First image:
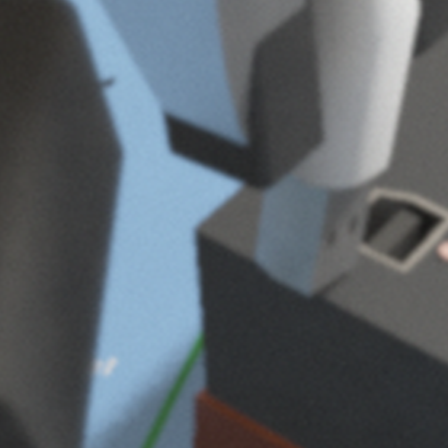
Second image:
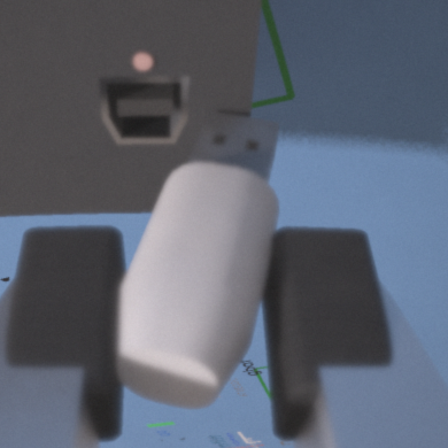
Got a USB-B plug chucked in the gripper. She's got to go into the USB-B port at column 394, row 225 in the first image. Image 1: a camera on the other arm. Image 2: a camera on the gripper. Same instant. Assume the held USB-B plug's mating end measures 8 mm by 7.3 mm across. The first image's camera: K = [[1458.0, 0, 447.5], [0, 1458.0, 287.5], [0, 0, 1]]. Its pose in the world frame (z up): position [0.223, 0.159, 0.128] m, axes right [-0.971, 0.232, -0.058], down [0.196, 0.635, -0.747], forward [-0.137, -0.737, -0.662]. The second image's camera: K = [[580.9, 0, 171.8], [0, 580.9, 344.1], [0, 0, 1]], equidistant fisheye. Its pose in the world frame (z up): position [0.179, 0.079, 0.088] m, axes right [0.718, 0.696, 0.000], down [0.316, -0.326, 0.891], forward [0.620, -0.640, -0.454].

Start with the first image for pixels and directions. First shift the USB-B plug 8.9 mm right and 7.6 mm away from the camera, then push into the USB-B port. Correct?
Not yet. Swing the USB-B plug's back end 8° left and 13° toward the camera, pivoting on its tip. Then make that move, and slide it straight in.
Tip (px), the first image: (302, 266)
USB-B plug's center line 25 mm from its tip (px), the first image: (343, 27)
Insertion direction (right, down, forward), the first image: [-0.07, 0.69, 0.72]
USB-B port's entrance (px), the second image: (144, 111)
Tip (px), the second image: (242, 141)
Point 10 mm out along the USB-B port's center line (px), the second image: (141, 161)
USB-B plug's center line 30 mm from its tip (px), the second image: (177, 346)
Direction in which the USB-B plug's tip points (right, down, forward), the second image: [0.26, -0.79, 0.55]
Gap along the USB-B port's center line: 1.5 mm
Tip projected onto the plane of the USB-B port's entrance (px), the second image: (241, 134)
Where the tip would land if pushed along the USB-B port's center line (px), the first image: (302, 277)
